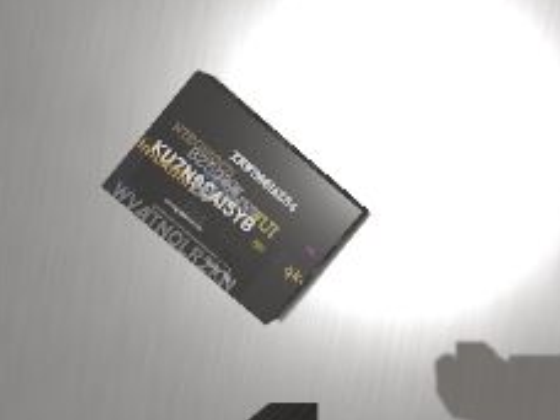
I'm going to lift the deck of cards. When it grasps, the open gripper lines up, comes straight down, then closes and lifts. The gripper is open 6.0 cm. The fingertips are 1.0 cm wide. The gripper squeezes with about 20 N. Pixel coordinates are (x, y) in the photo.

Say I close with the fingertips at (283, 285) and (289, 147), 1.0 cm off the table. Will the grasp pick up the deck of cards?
No
